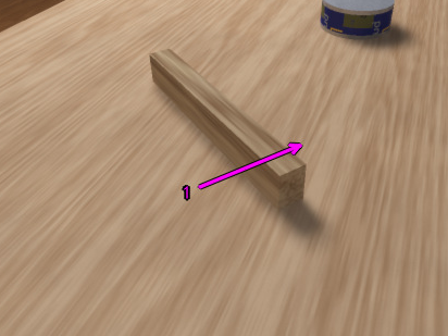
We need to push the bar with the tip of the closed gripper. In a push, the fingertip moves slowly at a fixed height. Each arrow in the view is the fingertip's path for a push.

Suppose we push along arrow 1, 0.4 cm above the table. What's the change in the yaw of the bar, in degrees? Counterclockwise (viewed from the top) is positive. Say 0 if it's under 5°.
31
